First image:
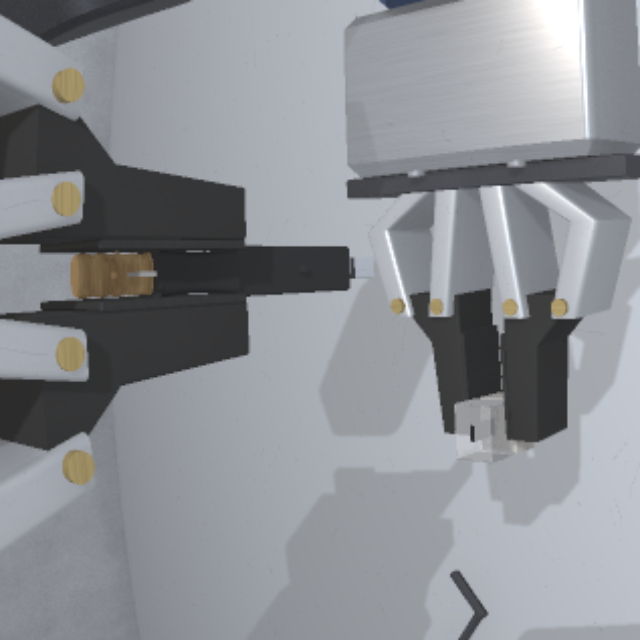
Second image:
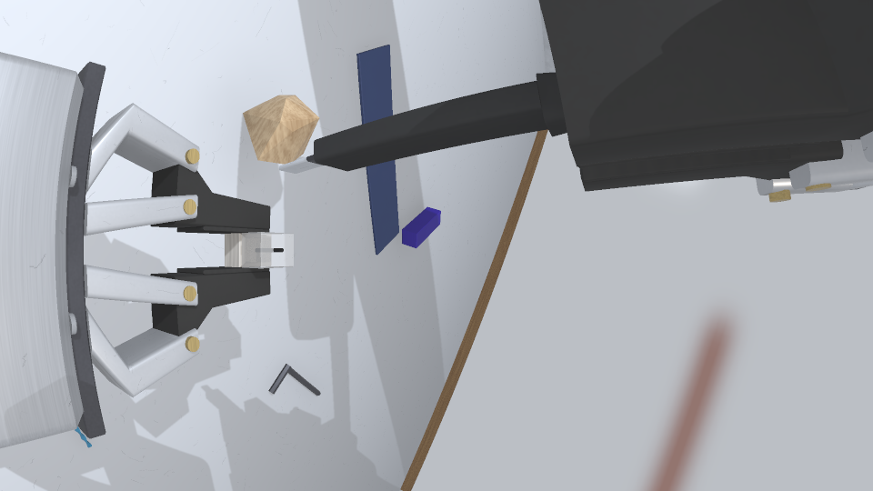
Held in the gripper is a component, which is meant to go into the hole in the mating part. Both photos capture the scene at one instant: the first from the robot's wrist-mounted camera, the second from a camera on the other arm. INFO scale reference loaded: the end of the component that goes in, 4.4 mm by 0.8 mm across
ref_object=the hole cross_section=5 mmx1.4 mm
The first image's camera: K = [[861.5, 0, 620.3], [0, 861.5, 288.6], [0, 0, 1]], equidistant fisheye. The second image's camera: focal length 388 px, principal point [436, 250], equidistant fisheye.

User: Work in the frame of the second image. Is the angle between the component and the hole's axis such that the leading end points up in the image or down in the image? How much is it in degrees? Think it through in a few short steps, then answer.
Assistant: Leading end at [287, 169]
30 mm back along its center line: [448, 125]
If it were straight, that would be at [450, 145]
The difference has a component of 20.6 px up in the image
At about 7.29 px/mm, that's 20.6 / 7.29 = 2.8 mm
Its back end leans asin(2.8 / 30) = 5° that way, so its leading end points down in the image
Answer: 5 degrees down

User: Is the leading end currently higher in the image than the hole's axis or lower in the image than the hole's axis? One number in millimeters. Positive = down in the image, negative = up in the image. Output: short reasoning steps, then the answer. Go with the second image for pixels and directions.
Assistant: Leading end at [287, 169], hole at [278, 250]
Gap along the axis ≈ 52.9 mm
Pushed straight in, it lands at [159, 198]
Its miss has a component of 60.4 px up in the image
Scale that way ≈ 3.3 px/mm
Offset = 60.4 / 3.3 = 18.3 mm
Answer: -18.3

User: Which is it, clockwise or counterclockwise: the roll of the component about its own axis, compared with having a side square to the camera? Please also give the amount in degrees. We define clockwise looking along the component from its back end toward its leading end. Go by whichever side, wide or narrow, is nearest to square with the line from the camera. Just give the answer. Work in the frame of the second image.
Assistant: 22 degrees clockwise

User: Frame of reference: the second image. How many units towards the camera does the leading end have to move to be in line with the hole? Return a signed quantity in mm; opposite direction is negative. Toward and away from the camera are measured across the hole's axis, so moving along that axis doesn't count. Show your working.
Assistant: The second image: leading end at [287, 169], hole at [278, 250]
The first image: leading end at [372, 267], hole at [472, 433]
Let g be the gap along the axis, d the offset away from the second image's camera, and s the offset downward in the second image
s ≈ -18.3 mm
In the second image it looks 1.2 mm out along the axis: 0.67 g + 0.74 d + 0.07 s = 1.2
In the first image it looks -39.6 mm across the axis (down is positive): 0.97 d - 0.22 s = -39.6
Solving: g = 53.4 mm, d = -45.0 mm
Answer: -45.0
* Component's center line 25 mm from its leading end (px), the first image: [294, 269]
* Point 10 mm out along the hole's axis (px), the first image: [450, 440]
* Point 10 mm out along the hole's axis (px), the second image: [298, 250]
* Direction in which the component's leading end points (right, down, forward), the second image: [-0.90, 0.09, 0.41]
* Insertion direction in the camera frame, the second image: [-0.91, 0.00, 0.42]
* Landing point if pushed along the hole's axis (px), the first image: [508, 264]

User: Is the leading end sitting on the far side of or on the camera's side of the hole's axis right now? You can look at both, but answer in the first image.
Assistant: Camera's side

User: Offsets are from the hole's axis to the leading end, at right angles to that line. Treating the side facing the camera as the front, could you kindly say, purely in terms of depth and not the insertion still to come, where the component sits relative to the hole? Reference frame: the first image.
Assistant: In front of it
